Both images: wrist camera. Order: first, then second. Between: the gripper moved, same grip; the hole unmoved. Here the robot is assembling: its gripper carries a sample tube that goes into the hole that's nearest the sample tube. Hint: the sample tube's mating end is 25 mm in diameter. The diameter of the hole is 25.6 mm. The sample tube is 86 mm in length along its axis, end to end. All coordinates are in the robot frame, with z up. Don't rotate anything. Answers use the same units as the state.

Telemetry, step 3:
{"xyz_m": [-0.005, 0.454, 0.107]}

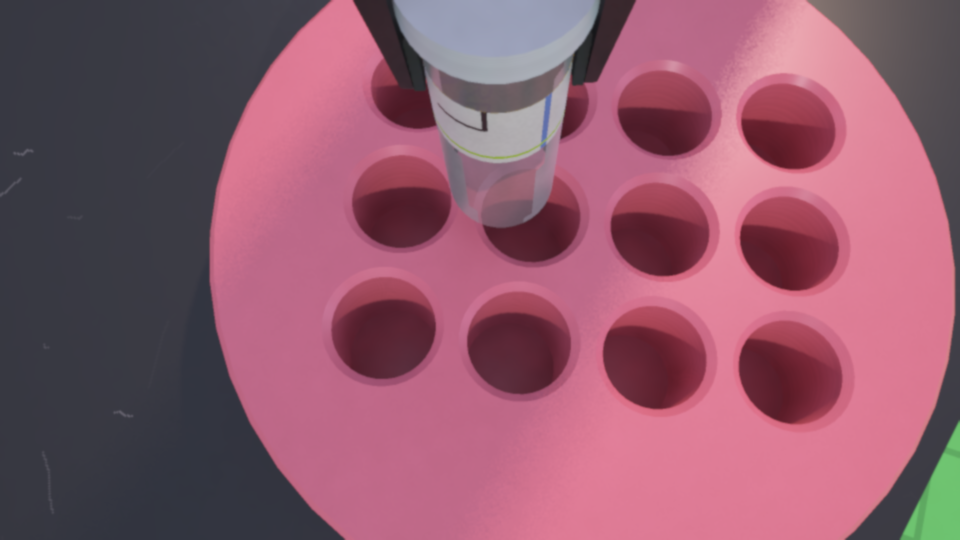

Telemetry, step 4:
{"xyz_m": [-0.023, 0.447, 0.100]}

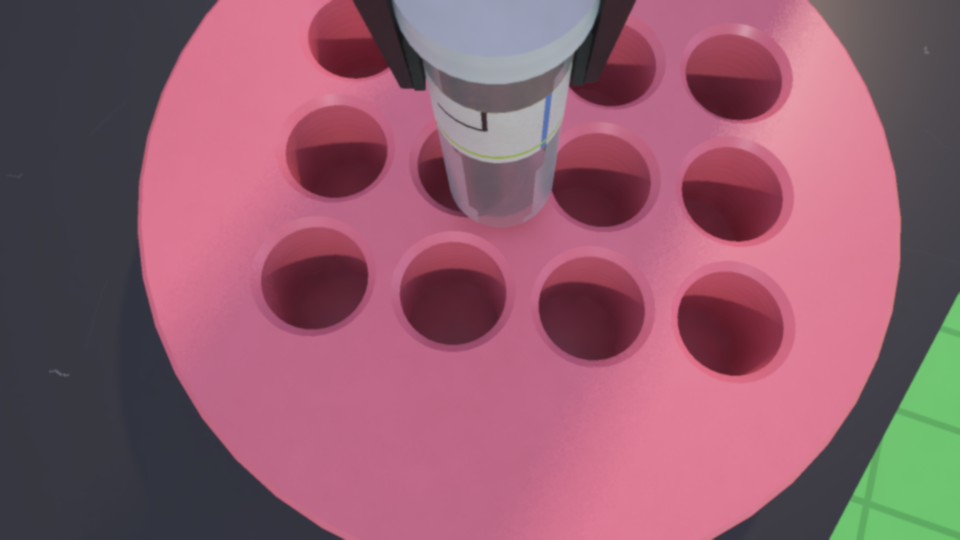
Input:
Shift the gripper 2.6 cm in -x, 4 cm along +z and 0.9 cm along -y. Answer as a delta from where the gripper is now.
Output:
[-0.026, -0.009, 0.040]
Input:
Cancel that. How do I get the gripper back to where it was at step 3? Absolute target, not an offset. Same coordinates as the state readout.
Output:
[-0.005, 0.454, 0.107]
